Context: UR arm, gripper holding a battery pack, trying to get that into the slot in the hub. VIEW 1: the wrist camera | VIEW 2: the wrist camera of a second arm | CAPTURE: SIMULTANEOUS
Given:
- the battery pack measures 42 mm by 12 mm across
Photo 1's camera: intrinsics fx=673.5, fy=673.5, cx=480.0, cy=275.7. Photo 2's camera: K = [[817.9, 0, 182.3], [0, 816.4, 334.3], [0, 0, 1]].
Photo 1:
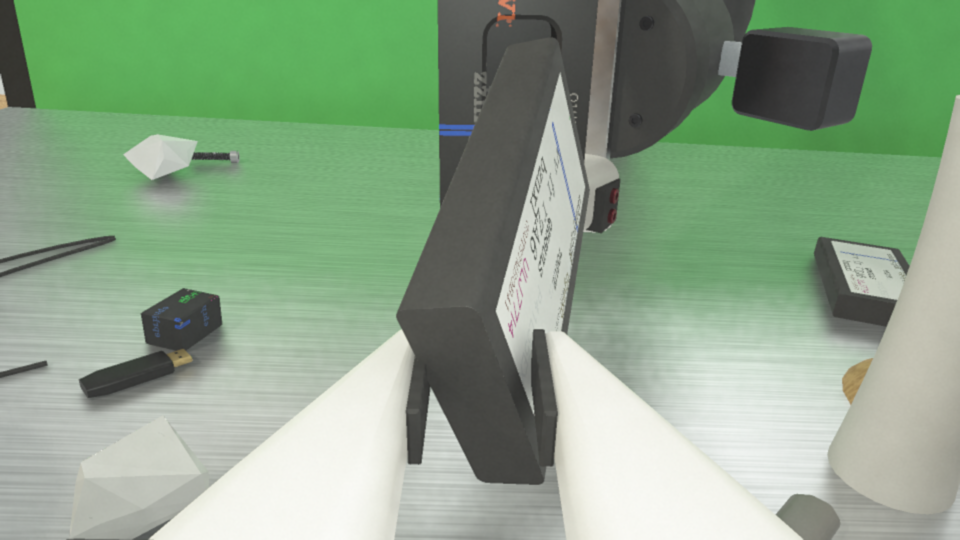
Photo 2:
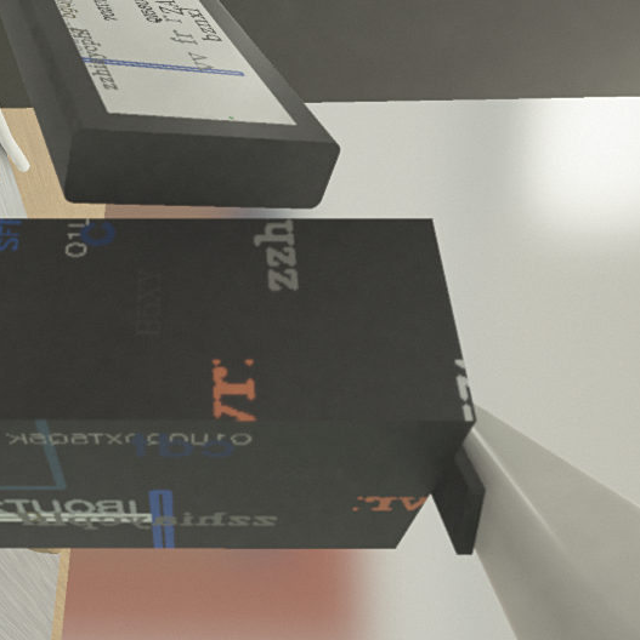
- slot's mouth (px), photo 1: [519, 116]
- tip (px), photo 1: [550, 125]
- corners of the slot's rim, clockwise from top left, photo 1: [487, 19], [558, 20], [547, 202], [484, 201]
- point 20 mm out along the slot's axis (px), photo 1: [523, 134]
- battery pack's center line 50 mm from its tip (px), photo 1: [514, 264]
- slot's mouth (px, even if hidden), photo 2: [192, 304]
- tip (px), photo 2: [207, 172]
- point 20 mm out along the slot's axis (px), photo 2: [192, 199]
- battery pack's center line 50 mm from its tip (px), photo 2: [124, 32]
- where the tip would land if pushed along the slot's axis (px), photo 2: [209, 277]
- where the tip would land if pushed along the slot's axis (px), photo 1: [543, 108]

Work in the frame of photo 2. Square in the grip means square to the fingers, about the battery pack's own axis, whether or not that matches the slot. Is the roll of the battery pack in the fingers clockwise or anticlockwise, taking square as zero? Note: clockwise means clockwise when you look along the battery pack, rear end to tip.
anticlockwise

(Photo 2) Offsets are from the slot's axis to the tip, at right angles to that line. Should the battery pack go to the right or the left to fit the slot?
It should go to the left.

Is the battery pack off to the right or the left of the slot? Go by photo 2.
It's off to the right.

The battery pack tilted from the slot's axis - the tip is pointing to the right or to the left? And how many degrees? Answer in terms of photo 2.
right, 17°

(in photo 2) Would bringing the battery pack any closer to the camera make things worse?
Yes

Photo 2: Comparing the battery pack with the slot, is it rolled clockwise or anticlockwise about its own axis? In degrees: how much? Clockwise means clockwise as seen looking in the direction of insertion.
anticlockwise, 15°

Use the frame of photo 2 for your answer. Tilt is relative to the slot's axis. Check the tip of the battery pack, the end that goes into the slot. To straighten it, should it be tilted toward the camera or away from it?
Away from it
